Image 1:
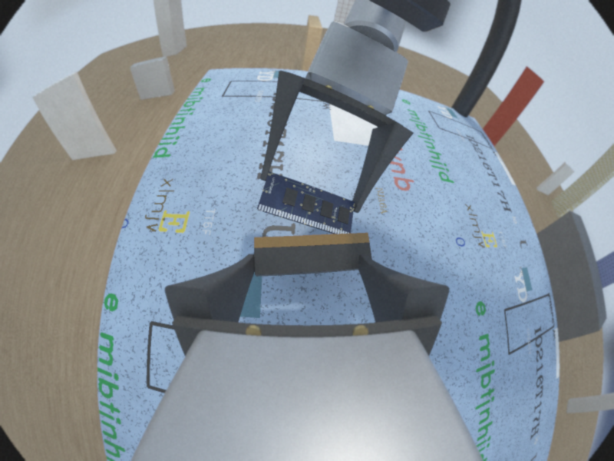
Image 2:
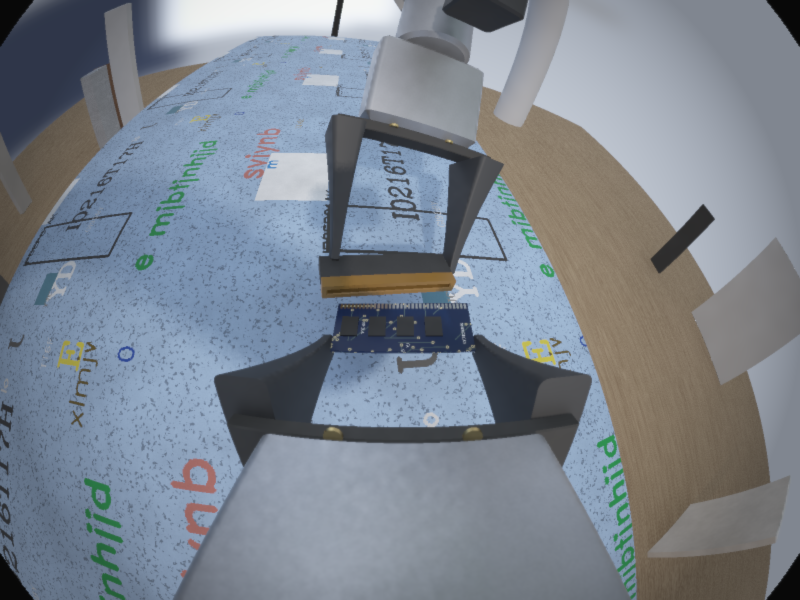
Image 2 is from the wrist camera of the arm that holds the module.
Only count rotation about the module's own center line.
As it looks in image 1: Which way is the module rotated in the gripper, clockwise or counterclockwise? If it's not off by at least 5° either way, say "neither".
neither
